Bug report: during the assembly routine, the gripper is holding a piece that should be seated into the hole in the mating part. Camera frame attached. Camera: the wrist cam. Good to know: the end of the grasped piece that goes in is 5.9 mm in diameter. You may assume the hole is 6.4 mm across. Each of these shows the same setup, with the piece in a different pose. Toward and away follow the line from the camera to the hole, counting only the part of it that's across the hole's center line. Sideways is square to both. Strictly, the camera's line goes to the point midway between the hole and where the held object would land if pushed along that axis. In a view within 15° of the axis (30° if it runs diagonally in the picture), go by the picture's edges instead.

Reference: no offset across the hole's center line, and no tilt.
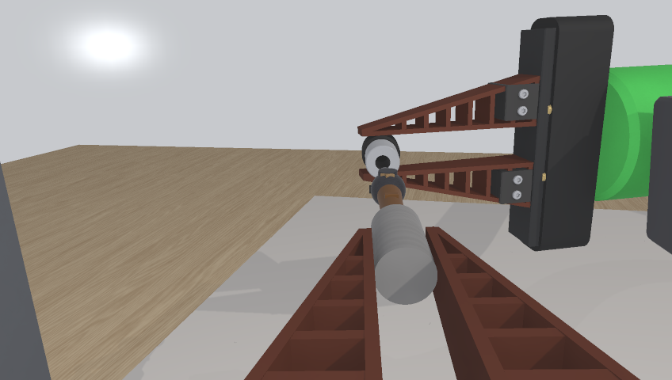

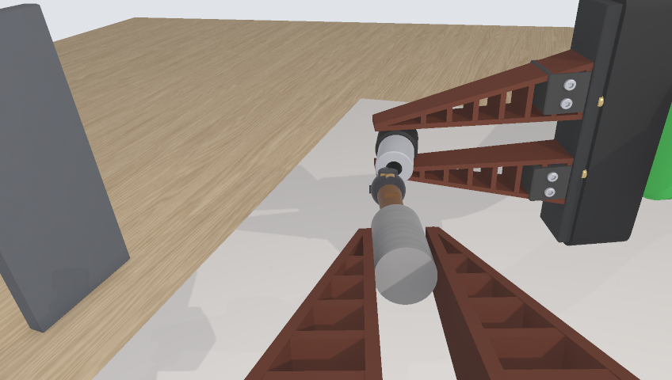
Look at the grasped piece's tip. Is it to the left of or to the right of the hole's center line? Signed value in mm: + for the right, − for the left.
-3.3
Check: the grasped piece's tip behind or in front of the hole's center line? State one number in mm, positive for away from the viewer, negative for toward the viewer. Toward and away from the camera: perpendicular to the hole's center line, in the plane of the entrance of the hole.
2.5
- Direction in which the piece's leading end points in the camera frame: [0.05, -0.29, 0.96]
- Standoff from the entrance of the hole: 1.0 mm

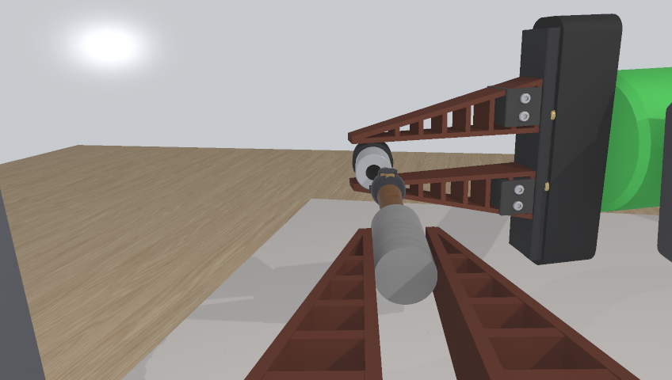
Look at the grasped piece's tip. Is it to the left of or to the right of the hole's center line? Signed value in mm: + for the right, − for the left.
4.4
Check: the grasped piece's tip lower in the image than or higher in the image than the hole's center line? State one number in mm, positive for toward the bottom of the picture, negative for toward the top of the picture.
-0.4
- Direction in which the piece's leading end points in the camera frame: [0.05, -0.29, 0.96]
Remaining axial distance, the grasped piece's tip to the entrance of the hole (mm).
Unclear when looking along the axis: roughly 0 to 13 mm. A look from the side would settle it.

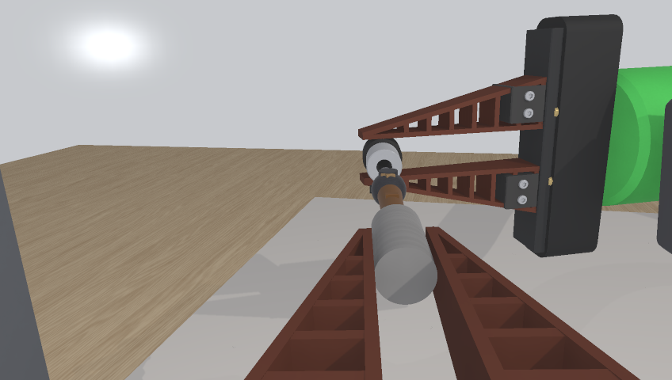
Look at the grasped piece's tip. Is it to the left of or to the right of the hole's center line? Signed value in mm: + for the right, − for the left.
-0.1
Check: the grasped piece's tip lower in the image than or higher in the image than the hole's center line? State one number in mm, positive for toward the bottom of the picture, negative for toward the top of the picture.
-0.2
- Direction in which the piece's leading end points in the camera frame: [0.05, -0.29, 0.96]
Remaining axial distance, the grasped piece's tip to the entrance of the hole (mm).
Unclear when looking along the axis: roughly 0 to 22 mm. A look from the side would settle it.

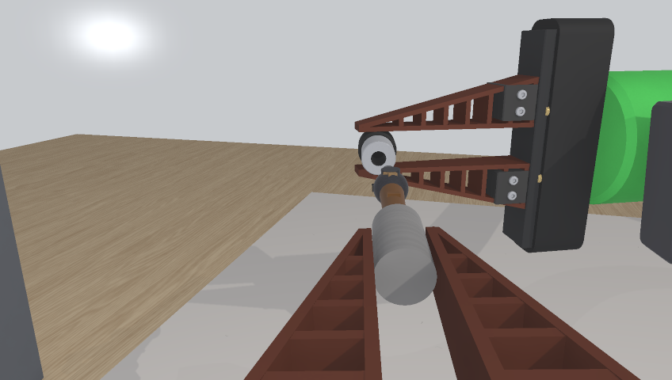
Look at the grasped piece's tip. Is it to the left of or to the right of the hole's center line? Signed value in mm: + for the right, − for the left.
3.3
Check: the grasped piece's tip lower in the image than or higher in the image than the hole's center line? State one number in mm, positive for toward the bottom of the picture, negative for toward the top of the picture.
1.0
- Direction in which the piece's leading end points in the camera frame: [0.06, -0.30, 0.95]
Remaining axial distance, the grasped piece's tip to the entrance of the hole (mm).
Unclear when looking along the axis: roughly 7 to 29 mm. A look from the side would settle it.

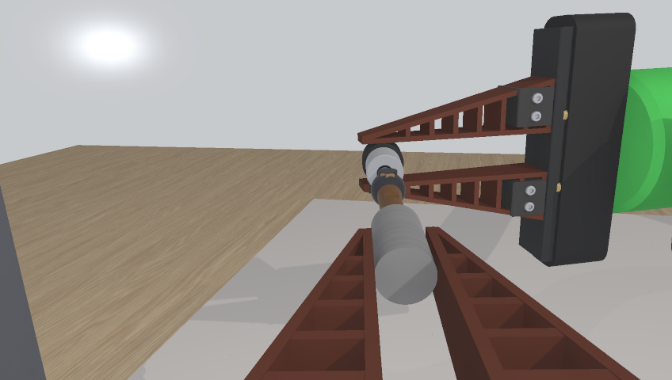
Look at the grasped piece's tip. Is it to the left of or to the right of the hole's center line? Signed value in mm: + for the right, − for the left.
-0.1
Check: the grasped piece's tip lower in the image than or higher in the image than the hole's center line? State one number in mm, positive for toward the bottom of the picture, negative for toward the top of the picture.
-0.1
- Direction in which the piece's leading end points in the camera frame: [0.05, -0.29, 0.96]
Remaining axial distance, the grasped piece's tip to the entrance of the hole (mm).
Unclear when looking along the axis: roughly 0 to 10 mm. A look from the side would settle it.

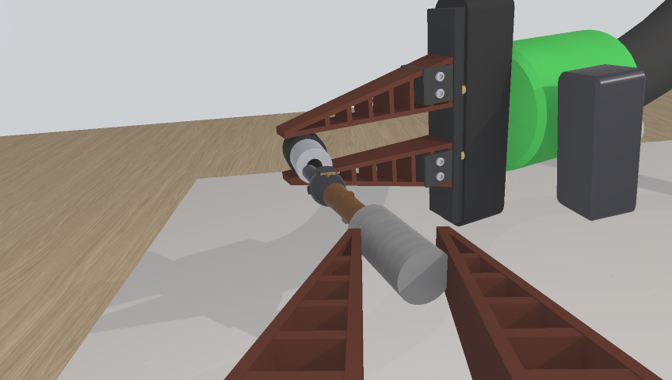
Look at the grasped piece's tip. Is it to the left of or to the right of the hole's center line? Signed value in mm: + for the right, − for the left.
-3.6
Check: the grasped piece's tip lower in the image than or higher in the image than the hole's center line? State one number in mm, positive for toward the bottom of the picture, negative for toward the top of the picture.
-0.4
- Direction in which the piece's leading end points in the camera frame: [-0.34, -0.30, 0.89]
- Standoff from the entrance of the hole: 7.0 mm

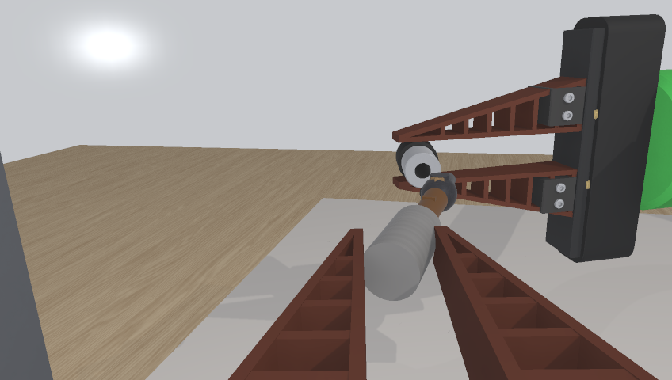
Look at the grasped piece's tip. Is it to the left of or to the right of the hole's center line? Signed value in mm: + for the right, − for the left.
7.1
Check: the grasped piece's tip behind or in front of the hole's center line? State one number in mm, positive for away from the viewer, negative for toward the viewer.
5.1
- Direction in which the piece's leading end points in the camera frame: [0.36, -0.25, 0.90]
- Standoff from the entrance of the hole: 11.4 mm
